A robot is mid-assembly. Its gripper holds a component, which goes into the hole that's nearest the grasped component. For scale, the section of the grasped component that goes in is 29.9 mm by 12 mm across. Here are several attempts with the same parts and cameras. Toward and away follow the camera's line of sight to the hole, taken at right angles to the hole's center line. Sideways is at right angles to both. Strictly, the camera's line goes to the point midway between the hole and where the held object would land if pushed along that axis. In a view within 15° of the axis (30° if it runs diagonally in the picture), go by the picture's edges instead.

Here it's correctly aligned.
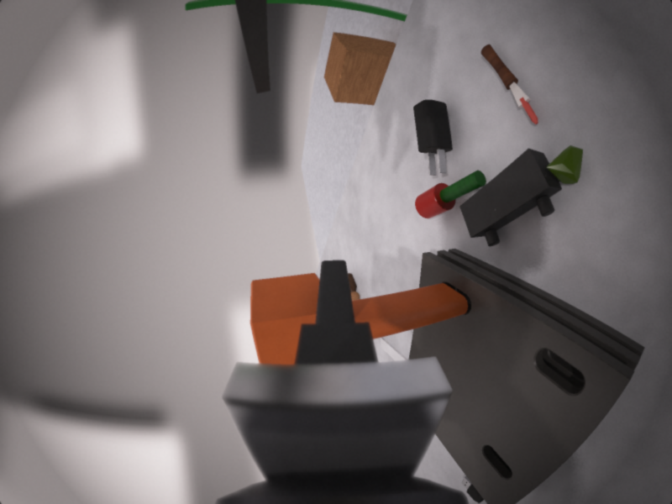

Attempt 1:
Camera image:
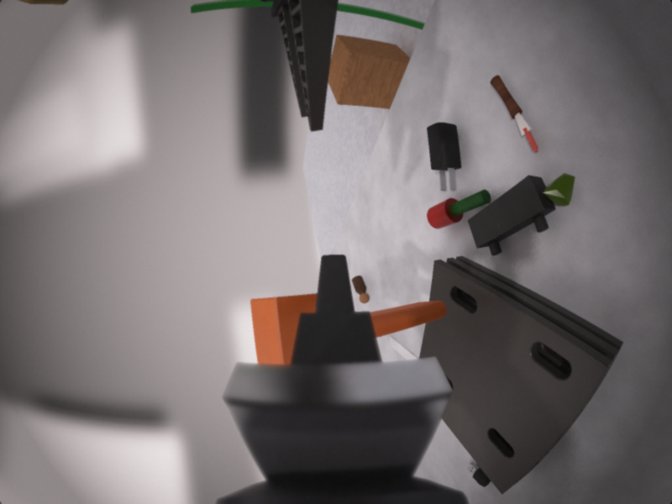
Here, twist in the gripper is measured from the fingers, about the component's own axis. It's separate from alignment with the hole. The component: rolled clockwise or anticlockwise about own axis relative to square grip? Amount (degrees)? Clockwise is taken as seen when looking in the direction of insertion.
Anticlockwise, 25°
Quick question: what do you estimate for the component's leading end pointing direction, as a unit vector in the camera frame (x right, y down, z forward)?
[0.85, -0.01, 0.53]

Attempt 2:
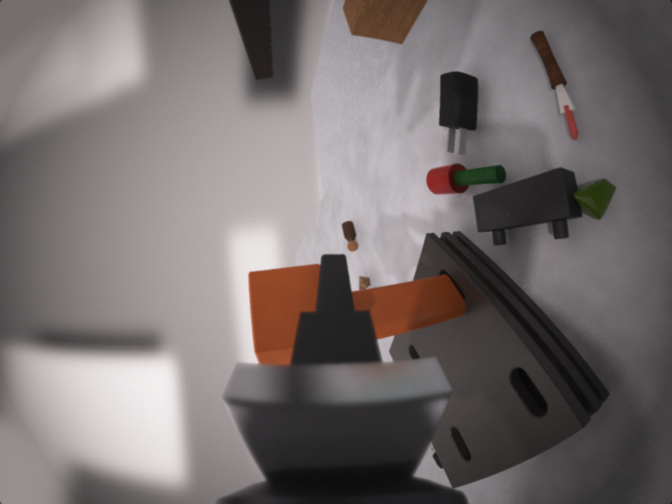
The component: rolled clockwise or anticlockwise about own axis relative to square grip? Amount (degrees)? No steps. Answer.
Clockwise, 27°
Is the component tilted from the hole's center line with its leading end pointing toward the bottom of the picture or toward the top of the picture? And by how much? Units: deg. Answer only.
Up, 2°
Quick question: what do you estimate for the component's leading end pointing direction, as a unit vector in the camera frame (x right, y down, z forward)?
[0.96, -0.11, 0.26]

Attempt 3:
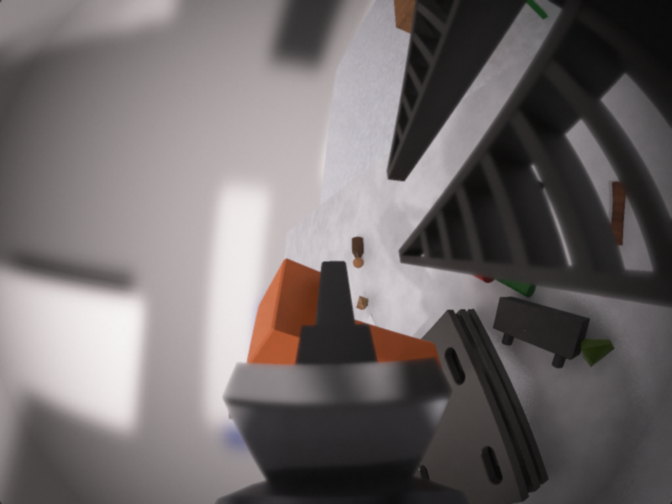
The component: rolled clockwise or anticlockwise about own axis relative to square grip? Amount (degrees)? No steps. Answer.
Clockwise, 23°
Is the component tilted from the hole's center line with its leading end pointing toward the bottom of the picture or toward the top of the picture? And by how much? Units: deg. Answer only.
Down, 13°
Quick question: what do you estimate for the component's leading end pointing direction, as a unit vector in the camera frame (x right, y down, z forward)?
[0.87, 0.38, 0.32]

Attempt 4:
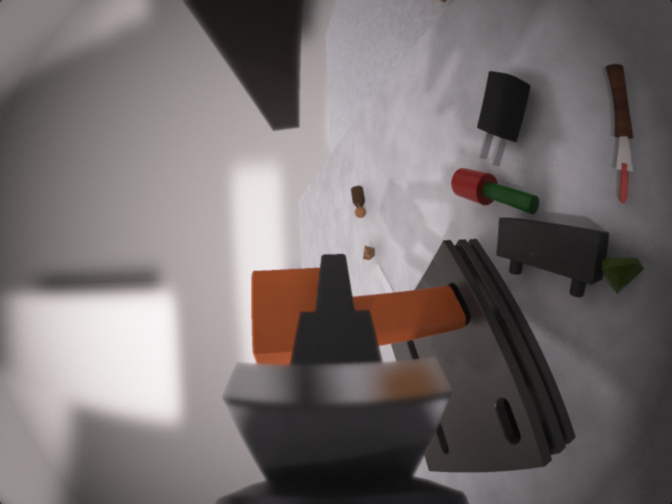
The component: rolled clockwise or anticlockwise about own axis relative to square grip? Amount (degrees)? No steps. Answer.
Clockwise, 29°
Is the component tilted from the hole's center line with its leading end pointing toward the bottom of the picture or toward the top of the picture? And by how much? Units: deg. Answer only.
Down, 1°
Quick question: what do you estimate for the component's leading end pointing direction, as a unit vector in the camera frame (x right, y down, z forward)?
[0.97, -0.04, 0.24]

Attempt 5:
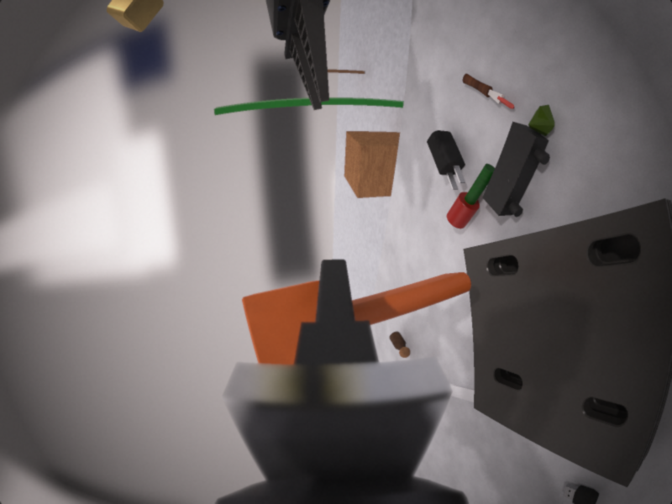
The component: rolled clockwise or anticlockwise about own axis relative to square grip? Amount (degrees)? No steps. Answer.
Anticlockwise, 25°
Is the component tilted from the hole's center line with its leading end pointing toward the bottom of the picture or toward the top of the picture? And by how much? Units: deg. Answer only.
Up, 5°
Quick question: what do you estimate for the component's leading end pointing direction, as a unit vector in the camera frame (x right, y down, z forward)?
[0.95, -0.20, 0.22]

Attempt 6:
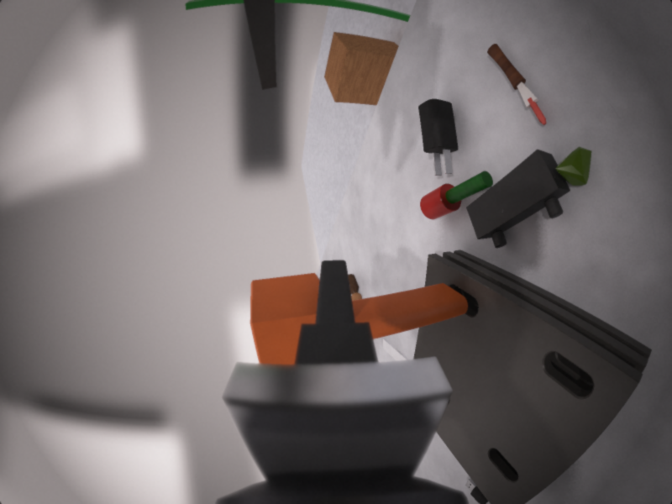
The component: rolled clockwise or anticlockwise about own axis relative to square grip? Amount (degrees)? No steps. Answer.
0°
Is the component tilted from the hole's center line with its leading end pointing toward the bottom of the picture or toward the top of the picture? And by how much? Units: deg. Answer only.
0°
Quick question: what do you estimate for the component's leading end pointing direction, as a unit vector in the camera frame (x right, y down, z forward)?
[0.96, -0.11, 0.26]
